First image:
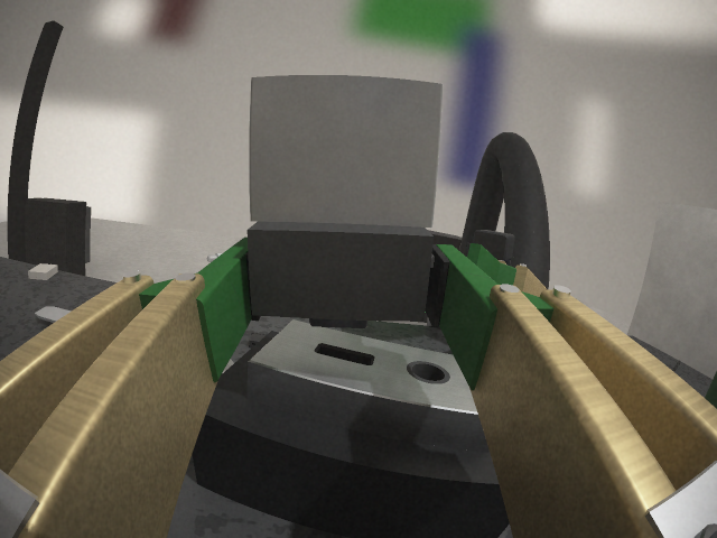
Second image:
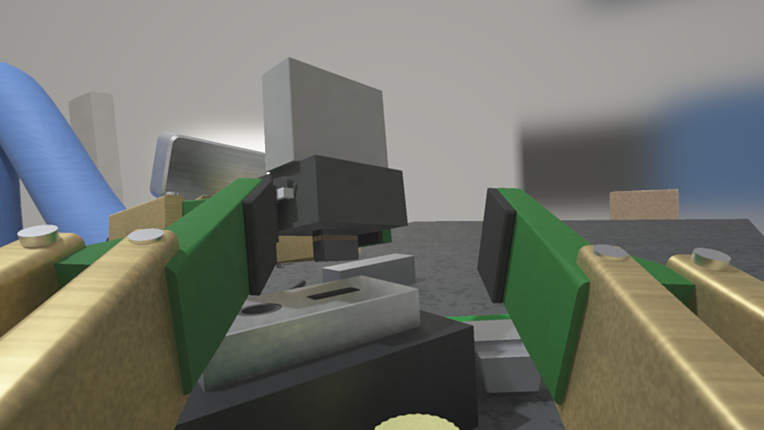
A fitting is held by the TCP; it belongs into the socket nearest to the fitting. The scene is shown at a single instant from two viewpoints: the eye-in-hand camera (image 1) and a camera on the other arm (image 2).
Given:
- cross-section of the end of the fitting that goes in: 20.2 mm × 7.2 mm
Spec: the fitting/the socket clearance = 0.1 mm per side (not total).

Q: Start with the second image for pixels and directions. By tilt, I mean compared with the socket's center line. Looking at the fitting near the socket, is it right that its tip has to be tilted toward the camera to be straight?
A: No
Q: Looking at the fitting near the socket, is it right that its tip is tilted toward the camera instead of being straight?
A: Yes
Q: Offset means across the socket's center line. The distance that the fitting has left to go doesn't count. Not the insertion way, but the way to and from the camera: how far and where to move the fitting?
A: 4 mm closer to the camera
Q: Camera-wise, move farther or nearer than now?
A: Nearer
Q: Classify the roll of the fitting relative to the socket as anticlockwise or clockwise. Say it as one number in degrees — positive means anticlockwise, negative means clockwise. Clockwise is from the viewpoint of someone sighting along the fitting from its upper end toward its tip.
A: 11
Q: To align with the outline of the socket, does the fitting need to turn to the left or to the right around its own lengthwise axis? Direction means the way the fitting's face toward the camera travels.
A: Left
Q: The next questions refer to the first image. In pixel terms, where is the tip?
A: (338, 322)
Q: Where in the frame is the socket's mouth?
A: (344, 354)
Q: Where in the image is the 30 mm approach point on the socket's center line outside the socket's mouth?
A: (359, 277)
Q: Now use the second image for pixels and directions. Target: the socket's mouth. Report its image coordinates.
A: (334, 293)
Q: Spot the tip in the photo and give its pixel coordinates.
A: (337, 260)
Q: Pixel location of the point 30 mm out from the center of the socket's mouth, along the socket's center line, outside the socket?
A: (328, 222)
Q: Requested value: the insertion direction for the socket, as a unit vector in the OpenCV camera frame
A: [0.06, 1.00, 0.07]
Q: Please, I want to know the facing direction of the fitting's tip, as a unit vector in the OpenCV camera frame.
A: [0.08, 0.99, -0.13]
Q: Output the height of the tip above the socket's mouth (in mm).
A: 13
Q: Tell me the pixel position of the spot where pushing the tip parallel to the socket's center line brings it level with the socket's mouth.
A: (339, 290)
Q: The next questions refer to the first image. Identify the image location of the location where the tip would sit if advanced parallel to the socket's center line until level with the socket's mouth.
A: (333, 354)
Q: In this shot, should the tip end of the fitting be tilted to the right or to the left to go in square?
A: It should be tilted to the left.
